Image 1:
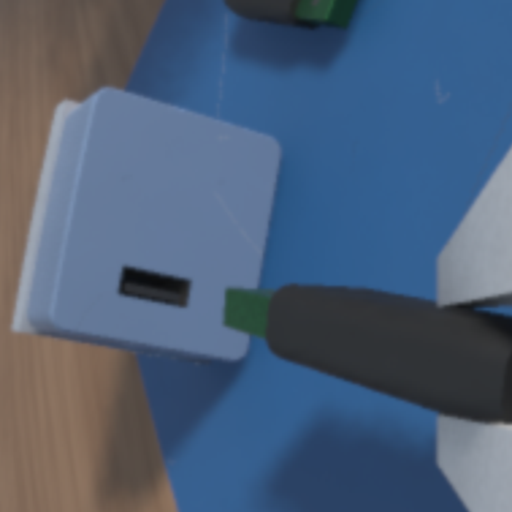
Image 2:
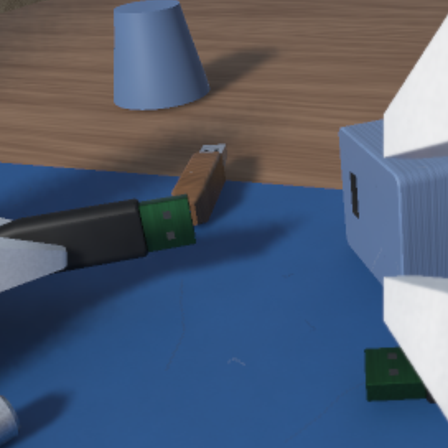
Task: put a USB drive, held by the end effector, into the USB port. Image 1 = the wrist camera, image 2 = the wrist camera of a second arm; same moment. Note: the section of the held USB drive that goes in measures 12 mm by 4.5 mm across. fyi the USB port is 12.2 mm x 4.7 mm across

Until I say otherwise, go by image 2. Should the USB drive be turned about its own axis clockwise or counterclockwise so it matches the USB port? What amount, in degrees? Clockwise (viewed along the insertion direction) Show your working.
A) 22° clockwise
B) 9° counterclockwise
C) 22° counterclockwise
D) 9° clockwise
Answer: Across its tip, its midline runs from (187, 195) to (196, 241)
Matched to the USB port, that would run from (187, 196) to (196, 239)
So it's rolled about 9° counterclockwise
Answer: D

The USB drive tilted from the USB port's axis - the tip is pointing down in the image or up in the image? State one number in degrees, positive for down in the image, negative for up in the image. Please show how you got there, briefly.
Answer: Tip at (192, 218)
30 mm back along its center line: (67, 240)
If it were straight, that would be at (66, 245)
The difference has a component of 4.8 px up in the image
At about 4.19 px/mm, that's 4.8 / 4.19 = 1.1 mm
Its rear end leans asin(1.1 / 30) = 2° that way, so its tip points down in the image
Answer: 2

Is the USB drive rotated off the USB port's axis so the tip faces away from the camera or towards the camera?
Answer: Towards

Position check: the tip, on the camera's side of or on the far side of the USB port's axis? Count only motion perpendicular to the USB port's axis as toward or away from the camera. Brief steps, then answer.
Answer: Image 2: tip at (192, 218), USB port at (354, 195)
Image 1: tip at (269, 308), USB port at (155, 287)
Let g be the gap along the axis, d the offset away from image 2's camera, and s the offset downward in image 2
s ≈ -2.9 mm
In image 2 it looks 40.4 mm out along the axis: 0.95 g + 0.3 d = 40.4
In image 1 it looks 3.4 mm across the axis (down is positive): 0.98 d - 0.19 s = 3.4
Solving: g = 41.6 mm, d = 2.9 mm
Answer: Far side

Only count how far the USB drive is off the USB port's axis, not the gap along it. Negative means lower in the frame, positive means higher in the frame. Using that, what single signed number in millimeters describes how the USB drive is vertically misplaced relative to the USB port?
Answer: +2.9 mm
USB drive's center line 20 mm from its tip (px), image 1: (365, 332)
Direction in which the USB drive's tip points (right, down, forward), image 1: [-0.57, -0.17, 0.80]
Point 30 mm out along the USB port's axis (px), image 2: (241, 219)
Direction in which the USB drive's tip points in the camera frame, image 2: [0.97, -0.18, 0.15]
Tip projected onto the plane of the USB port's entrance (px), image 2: (348, 185)
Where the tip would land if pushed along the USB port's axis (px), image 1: (143, 309)
